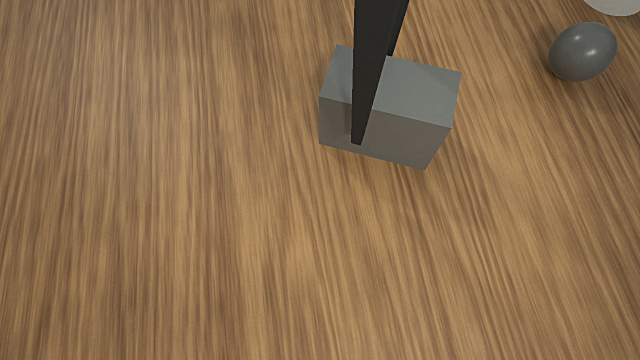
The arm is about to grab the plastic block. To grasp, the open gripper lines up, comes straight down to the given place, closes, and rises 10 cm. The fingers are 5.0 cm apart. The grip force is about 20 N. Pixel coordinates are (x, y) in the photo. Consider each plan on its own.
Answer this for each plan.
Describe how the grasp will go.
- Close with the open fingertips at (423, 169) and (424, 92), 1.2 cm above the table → It's held firmly, and lifts cleanly.
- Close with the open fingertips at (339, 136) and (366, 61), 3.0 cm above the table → It's held firmly, and lifts cleanly.
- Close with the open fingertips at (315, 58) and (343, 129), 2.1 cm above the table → A finger hits the plastic block on the way in.
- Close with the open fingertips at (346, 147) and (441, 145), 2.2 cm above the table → It slips out as the fingers close.
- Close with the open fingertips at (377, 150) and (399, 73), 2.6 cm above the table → It's held firmly, and lifts cleanly.
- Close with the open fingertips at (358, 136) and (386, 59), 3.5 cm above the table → It's held firmly, and lifts cleanly.
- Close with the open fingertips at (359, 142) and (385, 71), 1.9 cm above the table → It's held firmly, and lifts cleanly.
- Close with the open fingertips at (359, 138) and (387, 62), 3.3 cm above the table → It's held firmly, and lifts cleanly.
